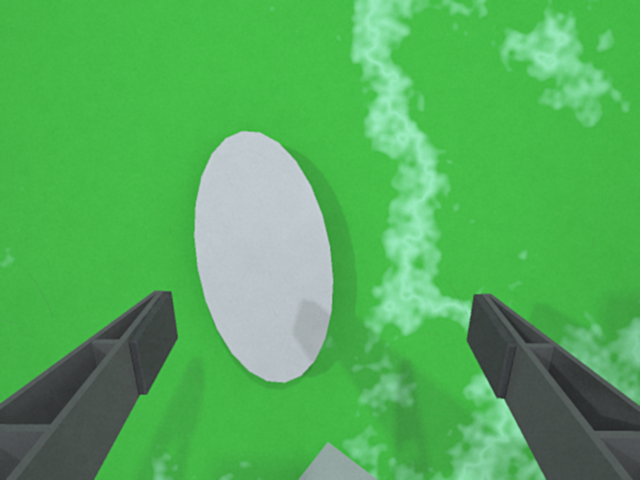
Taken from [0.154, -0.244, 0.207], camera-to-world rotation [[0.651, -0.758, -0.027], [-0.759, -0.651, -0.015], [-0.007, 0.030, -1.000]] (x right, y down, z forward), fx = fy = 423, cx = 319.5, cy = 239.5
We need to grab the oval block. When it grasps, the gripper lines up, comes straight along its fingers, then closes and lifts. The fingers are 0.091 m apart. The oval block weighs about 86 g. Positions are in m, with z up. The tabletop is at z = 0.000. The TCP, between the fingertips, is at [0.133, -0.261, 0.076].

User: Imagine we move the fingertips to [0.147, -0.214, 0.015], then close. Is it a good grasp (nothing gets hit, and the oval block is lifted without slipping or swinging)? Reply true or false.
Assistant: true

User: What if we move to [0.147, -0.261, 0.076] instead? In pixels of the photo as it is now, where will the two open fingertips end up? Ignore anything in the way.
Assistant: [204, 280] and [499, 283]

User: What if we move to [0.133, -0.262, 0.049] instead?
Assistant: [201, 300] and [444, 302]

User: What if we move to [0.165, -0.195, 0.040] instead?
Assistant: [130, 125] and [362, 127]

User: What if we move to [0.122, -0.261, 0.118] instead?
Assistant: [71, 396] and [502, 401]
